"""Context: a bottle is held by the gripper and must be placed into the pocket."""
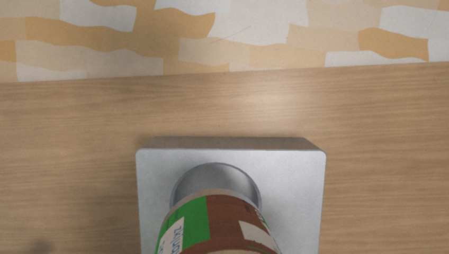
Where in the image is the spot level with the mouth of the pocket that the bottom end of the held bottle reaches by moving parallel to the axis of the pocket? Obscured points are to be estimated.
(215, 202)
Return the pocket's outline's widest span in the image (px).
86
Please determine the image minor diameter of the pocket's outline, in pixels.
79
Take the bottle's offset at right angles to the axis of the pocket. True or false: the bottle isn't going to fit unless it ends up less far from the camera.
False
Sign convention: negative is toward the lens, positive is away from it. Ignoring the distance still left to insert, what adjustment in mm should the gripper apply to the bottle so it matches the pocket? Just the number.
2.7
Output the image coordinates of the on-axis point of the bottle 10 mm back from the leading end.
(215, 249)
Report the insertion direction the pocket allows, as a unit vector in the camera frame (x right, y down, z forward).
[0.00, -0.18, 0.98]
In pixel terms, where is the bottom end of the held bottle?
(213, 236)
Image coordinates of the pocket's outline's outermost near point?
(218, 165)
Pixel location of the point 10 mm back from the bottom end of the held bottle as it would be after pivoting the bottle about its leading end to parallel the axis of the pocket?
(212, 249)
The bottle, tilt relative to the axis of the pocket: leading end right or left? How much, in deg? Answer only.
7.5 degrees left
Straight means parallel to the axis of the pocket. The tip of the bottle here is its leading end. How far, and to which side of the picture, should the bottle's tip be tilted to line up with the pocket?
7.5° to the right
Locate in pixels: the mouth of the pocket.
(215, 206)
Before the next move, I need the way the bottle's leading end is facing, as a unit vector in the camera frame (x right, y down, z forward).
[-0.13, -0.18, 0.98]
